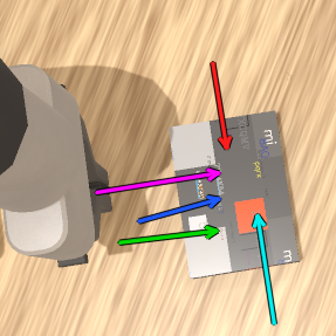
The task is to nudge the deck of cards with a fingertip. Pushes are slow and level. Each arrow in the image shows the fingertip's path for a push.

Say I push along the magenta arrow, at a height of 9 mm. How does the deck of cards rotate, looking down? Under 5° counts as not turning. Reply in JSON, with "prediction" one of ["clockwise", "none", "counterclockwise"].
{"prediction": "clockwise"}
